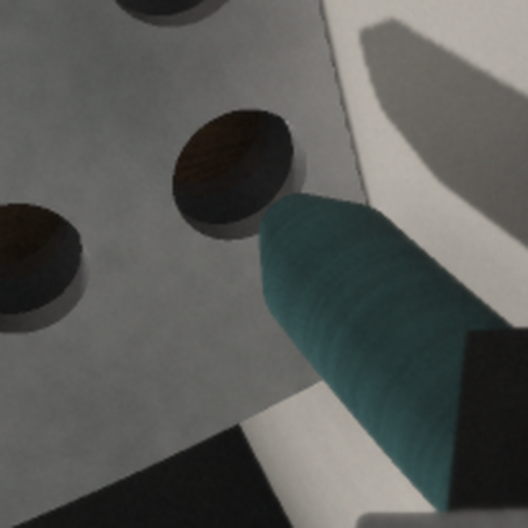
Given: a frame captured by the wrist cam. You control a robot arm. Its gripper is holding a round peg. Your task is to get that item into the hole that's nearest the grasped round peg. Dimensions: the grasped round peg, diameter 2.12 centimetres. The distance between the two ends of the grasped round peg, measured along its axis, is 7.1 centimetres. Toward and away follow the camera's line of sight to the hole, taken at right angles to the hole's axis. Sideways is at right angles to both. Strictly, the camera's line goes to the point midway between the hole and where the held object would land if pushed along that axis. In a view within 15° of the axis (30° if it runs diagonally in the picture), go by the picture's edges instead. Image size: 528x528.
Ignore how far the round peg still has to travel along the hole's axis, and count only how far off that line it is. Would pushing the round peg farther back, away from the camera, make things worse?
No
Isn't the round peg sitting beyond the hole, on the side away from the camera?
No
